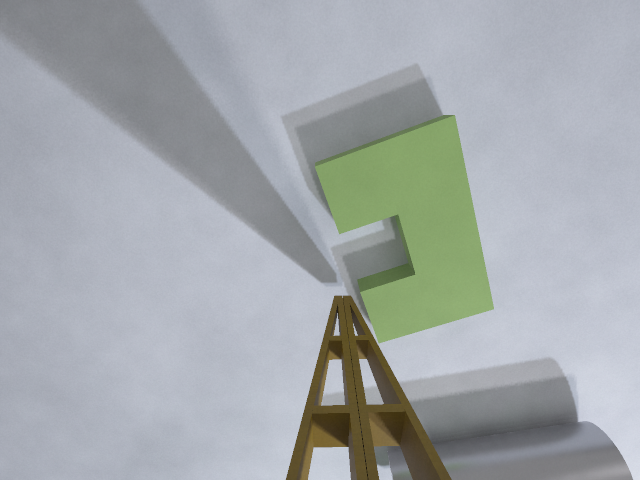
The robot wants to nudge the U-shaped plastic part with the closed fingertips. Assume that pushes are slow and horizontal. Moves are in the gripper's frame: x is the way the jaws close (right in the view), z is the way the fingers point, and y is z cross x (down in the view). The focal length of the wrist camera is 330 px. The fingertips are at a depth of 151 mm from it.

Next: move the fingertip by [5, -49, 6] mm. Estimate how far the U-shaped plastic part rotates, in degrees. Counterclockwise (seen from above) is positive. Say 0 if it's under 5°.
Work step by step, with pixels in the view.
The push goes from [342, 299] to [355, 192].
In the view, it goes mostly up.
The center of mass is at [414, 236].
The push's line passes left of the center of mass.
Pushing up, left of the center of mass, turns it clockwise.
Answer: -18
